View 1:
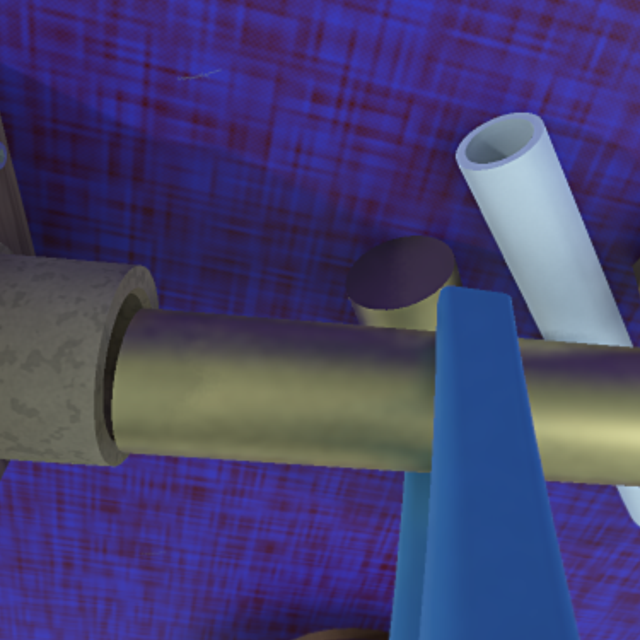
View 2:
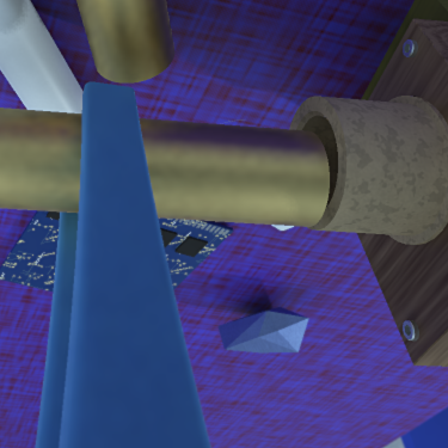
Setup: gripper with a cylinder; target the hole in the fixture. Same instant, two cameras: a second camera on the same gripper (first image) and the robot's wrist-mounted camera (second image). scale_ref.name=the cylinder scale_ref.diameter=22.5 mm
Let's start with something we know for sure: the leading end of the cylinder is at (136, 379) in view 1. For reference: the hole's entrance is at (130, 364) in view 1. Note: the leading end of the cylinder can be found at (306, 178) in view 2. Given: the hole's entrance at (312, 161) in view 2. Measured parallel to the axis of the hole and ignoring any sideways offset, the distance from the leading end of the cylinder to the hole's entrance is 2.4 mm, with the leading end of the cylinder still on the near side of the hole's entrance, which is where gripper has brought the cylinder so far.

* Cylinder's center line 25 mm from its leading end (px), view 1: (298, 391)
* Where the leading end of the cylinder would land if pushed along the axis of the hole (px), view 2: (316, 178)
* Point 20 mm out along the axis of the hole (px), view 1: (256, 373)
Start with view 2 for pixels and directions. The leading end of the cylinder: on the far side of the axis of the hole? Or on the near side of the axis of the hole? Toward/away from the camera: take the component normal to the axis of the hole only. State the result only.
Near side
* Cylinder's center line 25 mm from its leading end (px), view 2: (204, 171)
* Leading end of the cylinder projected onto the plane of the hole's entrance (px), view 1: (121, 378)
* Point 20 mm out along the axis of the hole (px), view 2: (232, 156)
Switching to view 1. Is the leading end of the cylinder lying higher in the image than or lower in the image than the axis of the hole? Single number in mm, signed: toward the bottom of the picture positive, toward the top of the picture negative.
2
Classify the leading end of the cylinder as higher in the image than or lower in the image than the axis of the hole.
Lower
